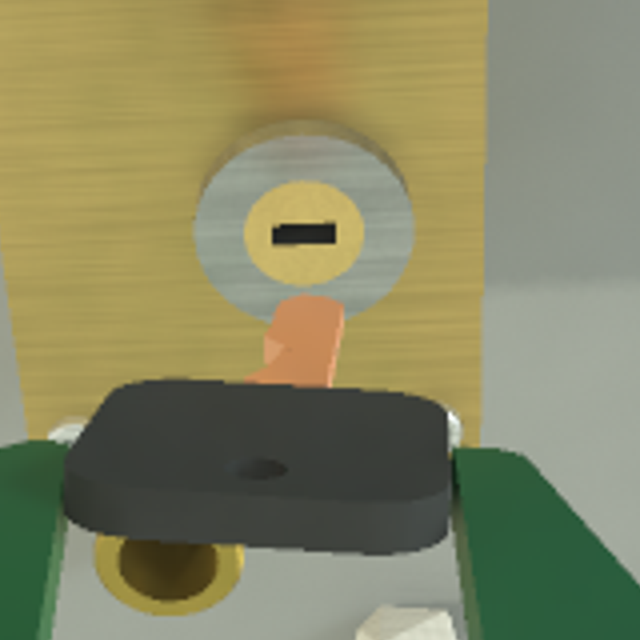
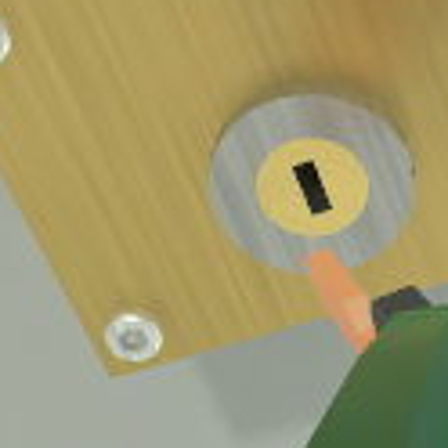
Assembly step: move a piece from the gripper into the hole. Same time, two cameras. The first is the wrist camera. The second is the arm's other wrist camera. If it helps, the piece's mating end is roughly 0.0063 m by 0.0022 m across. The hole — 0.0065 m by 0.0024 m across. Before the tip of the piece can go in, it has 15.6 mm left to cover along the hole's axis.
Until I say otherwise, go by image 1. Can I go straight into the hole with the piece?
Not yet. Swing the piece's back end 5 degrees right and 19 degrees to the far side, pivoting on its tip. Twist it 4 degrees counterclockwise, as seen from its back end. Move the piece 0.9 mm to the far side. Then push it straight in.
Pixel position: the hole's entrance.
(304, 234)
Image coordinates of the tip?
(311, 306)
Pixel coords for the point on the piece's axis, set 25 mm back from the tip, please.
(290, 377)
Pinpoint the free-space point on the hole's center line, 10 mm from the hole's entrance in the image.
(306, 284)
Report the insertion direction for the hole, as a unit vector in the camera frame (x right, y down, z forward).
[0.01, -0.46, 0.89]
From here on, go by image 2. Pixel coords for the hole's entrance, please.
(312, 187)
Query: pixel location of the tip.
(317, 263)
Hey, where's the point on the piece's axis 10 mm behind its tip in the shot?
(343, 299)
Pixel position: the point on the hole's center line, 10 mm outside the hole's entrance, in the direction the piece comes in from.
(309, 234)
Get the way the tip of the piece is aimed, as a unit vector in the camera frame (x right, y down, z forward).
[-0.33, -0.33, 0.88]
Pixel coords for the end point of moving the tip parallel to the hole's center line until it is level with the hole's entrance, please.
(321, 187)
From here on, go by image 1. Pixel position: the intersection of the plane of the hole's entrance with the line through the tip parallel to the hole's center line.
(306, 226)
